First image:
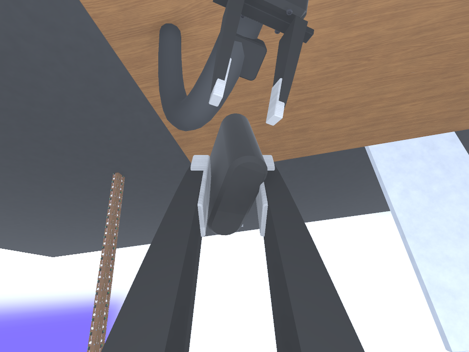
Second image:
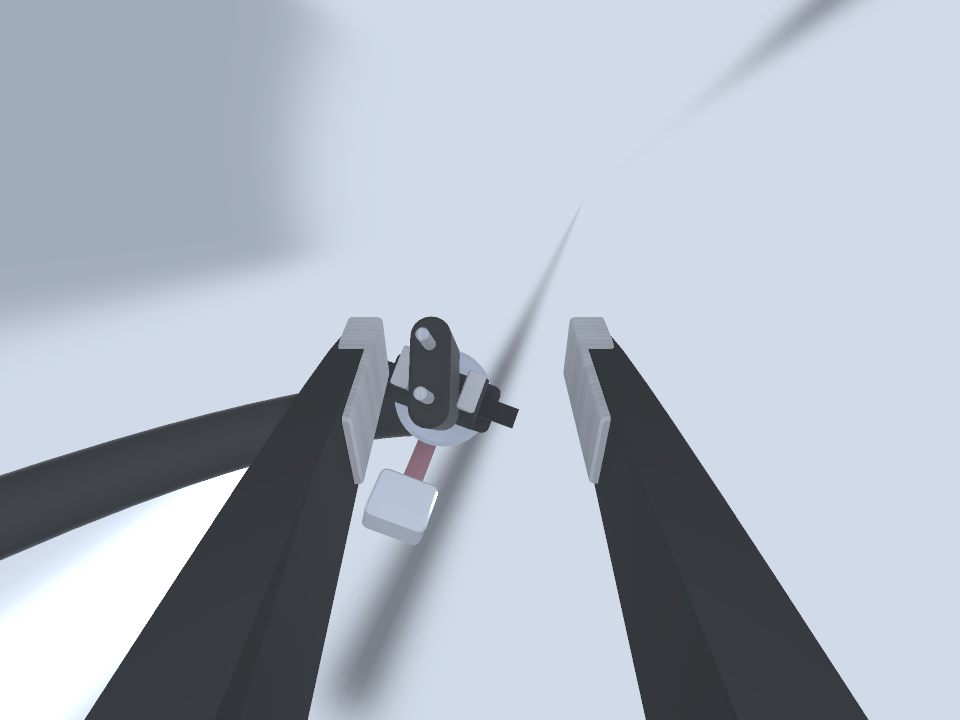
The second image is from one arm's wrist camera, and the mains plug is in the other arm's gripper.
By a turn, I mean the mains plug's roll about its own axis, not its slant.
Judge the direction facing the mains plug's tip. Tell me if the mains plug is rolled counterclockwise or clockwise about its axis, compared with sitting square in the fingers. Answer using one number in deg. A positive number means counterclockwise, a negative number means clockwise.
19

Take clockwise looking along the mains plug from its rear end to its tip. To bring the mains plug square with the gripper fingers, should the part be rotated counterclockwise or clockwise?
counterclockwise
